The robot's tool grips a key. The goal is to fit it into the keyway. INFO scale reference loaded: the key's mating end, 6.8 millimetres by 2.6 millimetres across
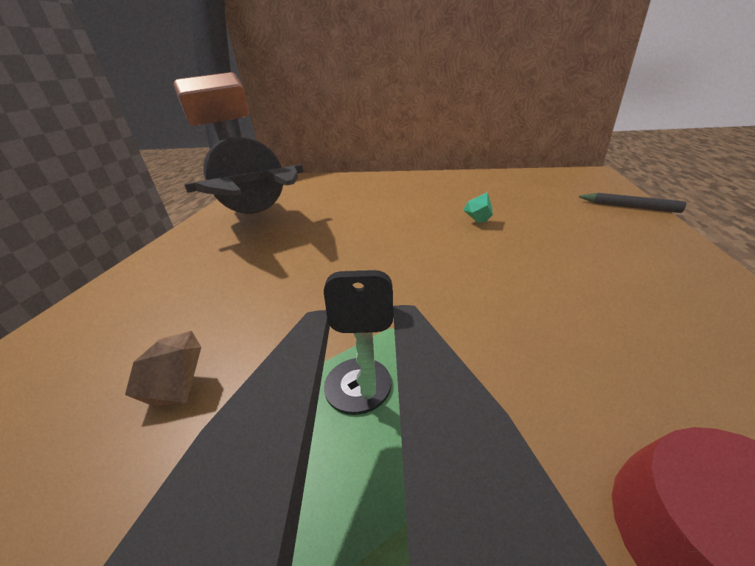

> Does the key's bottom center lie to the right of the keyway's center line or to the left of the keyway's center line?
right

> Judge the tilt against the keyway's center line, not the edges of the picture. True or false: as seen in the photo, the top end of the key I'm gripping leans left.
False

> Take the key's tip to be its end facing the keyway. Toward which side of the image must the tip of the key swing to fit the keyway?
Right

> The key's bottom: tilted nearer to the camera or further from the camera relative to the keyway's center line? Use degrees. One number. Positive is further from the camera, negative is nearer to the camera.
-3.3

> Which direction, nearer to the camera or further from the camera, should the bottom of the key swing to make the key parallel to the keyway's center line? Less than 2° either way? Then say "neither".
further

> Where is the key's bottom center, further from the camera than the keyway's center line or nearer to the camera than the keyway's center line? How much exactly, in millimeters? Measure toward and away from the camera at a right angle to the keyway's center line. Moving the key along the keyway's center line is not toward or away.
8 mm nearer

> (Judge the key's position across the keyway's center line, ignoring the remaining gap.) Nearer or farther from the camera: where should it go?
farther

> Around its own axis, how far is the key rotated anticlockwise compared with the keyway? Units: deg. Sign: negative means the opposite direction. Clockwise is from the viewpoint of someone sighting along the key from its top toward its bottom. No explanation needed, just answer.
-33.8

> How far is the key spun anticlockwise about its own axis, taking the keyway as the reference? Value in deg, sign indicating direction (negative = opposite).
-33.8
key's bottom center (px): (367, 396)
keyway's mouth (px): (357, 382)
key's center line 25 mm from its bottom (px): (362, 342)
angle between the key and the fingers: 93.7°
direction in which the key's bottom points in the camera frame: [0.03, 0.86, 0.51]
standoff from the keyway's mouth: 2 mm
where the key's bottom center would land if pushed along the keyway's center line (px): (367, 399)
